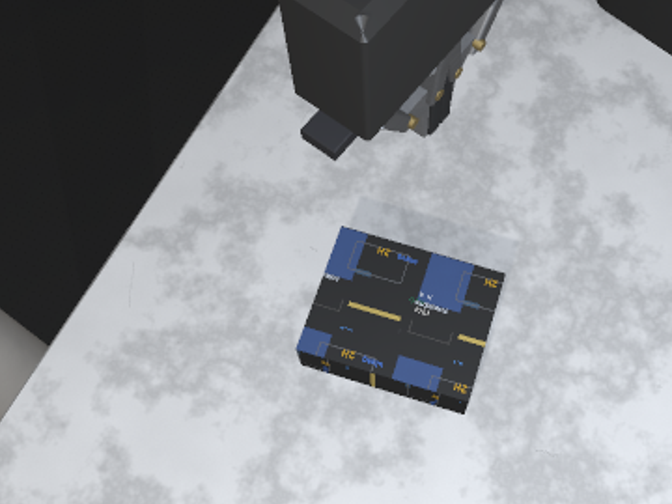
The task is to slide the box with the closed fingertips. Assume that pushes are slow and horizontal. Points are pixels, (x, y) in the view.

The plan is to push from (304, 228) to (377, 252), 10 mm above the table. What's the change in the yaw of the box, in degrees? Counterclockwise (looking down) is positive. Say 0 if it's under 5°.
-19
